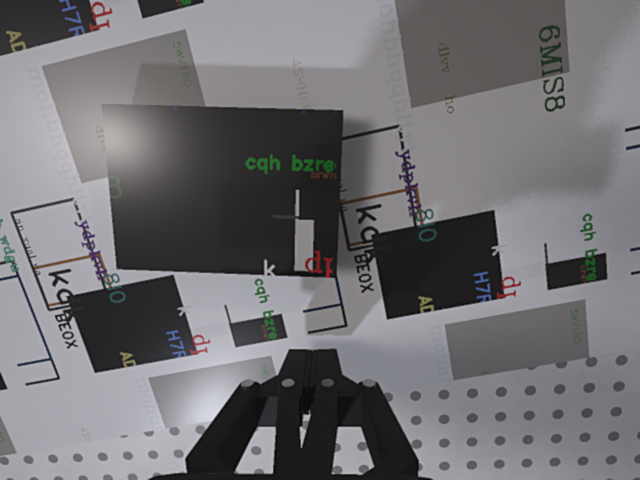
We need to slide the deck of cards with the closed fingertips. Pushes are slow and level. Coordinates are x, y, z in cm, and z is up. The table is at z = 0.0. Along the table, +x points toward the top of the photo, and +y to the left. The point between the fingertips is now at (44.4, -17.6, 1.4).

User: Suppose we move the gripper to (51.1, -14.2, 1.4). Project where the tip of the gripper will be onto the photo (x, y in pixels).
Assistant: (231, 215)

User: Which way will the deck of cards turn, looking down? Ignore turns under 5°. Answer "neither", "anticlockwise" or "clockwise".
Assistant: neither

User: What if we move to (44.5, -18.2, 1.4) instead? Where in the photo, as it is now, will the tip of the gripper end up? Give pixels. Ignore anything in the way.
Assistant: (324, 360)

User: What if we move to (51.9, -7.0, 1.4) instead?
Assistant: (61, 196)

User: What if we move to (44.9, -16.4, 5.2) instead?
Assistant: (272, 407)

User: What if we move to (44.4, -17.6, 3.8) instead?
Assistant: (309, 396)

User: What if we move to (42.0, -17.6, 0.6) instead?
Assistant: (314, 396)
